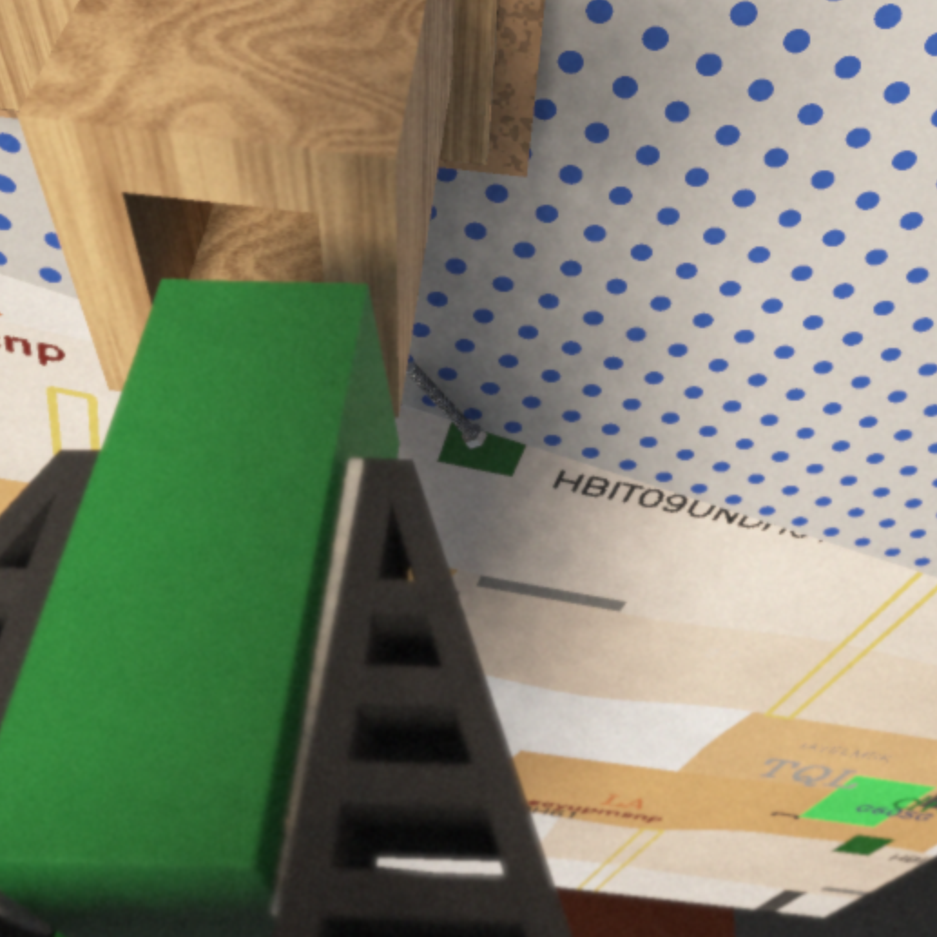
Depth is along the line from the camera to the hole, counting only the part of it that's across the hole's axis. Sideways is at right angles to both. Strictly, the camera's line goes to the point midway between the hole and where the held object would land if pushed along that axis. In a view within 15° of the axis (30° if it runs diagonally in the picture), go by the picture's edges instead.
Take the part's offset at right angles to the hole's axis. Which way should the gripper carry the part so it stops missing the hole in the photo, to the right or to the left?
It should carry it to the left.

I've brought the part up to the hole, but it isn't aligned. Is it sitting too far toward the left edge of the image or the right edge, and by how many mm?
The right edge, 6.0 mm

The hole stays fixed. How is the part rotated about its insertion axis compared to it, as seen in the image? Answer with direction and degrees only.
counterclockwise 7 degrees

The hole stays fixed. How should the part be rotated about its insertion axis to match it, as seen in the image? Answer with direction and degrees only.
clockwise 7 degrees

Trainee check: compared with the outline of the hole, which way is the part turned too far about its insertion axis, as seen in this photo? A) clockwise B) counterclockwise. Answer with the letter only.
B

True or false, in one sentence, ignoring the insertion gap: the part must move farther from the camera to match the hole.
True, it must move farther from the camera.
